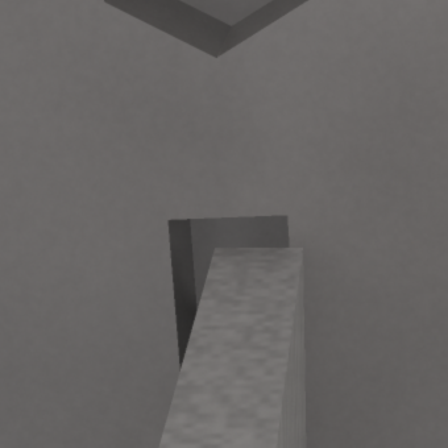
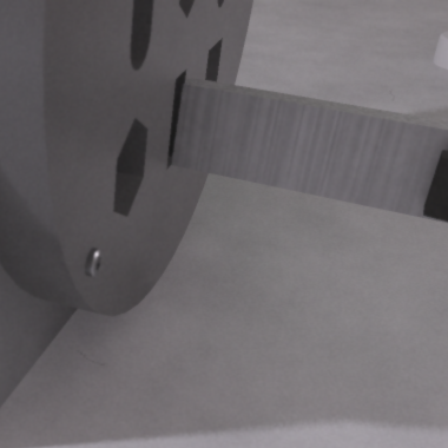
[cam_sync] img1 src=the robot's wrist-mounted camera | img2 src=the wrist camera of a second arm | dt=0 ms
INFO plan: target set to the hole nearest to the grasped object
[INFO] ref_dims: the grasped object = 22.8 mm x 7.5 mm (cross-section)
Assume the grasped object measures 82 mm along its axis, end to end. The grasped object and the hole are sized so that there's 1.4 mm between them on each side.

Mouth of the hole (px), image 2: (176, 120)

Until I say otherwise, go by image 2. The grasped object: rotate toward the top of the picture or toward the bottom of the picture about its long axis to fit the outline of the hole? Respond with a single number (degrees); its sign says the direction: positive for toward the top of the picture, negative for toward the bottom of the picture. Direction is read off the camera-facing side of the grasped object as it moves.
-2
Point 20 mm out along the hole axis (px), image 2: (249, 132)

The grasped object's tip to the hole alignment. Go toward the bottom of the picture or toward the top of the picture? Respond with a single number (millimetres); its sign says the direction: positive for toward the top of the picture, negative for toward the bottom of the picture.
+0.2
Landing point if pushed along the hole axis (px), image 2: (178, 121)
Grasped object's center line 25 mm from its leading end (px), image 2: (271, 139)
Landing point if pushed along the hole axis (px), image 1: (262, 364)

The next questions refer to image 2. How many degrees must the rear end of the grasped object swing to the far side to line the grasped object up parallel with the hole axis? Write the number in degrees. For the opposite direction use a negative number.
-1
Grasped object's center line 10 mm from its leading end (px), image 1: (252, 423)
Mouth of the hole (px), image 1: (237, 354)
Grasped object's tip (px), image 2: (180, 121)

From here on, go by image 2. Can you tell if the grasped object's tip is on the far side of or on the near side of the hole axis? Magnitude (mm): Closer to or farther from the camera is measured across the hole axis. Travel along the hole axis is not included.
Far side, 2.4 mm

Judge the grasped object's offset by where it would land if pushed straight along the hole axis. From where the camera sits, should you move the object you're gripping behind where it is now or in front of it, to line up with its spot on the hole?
In front
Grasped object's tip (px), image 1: (262, 366)

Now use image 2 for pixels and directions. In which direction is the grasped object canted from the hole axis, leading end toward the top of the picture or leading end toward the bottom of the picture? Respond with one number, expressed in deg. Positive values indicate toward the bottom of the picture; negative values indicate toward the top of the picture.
-2

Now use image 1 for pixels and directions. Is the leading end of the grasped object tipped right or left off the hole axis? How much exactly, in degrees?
Left, 1 degree

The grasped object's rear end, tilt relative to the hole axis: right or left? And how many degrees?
Right, 1 degree

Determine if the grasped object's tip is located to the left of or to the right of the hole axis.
Right

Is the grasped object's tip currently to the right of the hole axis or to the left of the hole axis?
Right
